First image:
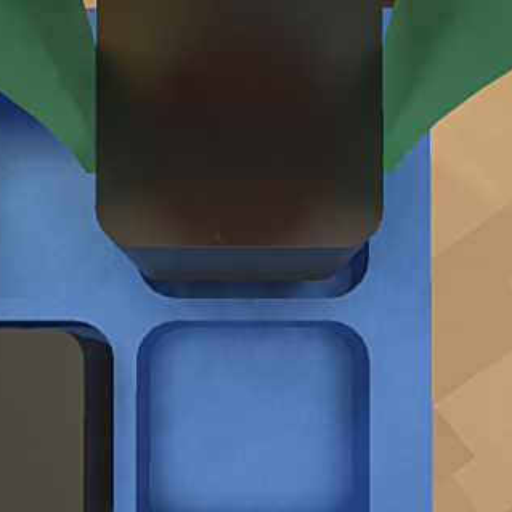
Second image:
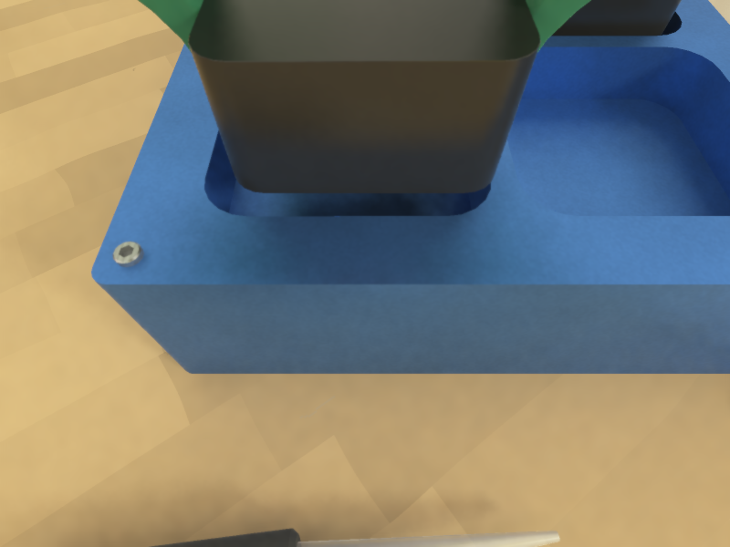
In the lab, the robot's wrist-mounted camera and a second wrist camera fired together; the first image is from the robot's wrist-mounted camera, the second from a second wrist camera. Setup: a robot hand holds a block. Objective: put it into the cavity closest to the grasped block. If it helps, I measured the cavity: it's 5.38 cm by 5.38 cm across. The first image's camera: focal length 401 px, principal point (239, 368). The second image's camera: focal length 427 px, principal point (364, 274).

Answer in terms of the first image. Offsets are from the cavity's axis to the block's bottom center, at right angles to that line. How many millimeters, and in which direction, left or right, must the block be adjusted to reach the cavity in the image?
3.2 mm, right
